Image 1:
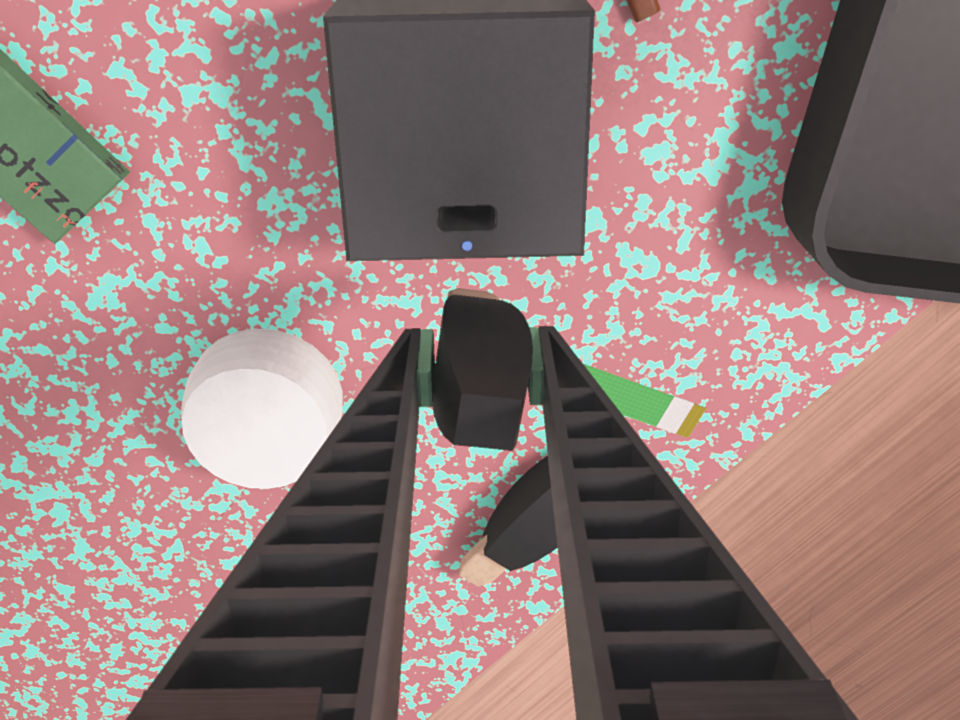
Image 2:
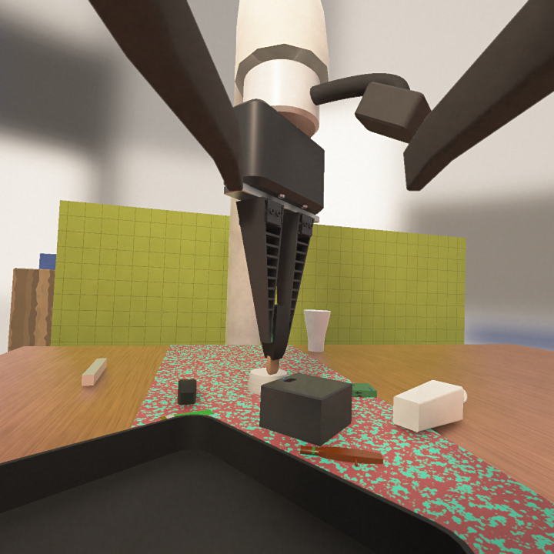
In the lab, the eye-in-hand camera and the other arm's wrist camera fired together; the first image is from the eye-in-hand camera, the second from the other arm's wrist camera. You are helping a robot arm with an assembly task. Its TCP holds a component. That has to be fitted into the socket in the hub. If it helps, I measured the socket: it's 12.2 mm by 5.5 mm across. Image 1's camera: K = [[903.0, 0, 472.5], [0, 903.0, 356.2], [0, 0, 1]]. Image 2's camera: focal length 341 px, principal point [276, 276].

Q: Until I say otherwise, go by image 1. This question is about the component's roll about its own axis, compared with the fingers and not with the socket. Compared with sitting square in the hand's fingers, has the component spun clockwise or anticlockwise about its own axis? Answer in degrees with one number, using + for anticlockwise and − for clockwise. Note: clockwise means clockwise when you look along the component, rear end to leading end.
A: -9

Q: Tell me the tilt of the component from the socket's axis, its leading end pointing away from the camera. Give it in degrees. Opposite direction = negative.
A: 4

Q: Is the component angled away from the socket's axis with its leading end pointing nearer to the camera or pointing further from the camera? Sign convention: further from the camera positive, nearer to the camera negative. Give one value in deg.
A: 4

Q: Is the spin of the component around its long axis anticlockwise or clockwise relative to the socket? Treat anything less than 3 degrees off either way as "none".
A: Clockwise

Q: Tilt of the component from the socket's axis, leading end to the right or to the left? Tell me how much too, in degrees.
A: Left, 2 degrees

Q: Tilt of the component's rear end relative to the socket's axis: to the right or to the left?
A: Right

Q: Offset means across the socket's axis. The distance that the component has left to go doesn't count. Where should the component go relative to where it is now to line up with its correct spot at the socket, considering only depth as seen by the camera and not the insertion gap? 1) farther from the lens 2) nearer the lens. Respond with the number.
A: 2

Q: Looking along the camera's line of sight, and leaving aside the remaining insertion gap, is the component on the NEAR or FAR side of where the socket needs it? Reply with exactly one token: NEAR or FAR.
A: FAR
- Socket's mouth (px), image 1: [466, 219]
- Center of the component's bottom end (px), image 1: [471, 296]
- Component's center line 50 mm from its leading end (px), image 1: [485, 407]
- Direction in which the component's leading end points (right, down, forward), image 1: [-0.05, -0.43, 0.90]
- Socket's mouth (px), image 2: [290, 380]
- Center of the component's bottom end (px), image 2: [272, 373]
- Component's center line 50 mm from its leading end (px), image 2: [276, 311]
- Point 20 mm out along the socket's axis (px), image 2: [291, 354]
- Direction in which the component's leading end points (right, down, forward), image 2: [-0.07, 1.00, 0.03]
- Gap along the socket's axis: 2 mm
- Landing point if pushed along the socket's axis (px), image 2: [272, 376]
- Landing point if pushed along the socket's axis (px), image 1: [471, 291]

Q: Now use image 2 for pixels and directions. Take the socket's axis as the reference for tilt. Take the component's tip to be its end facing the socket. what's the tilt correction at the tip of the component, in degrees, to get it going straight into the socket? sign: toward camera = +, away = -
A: +4°
